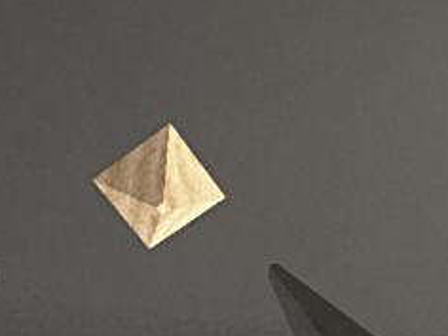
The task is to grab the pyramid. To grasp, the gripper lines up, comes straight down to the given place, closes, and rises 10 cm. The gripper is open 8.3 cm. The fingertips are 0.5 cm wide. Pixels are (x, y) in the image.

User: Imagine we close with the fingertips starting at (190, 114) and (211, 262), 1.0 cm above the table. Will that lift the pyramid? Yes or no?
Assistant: No
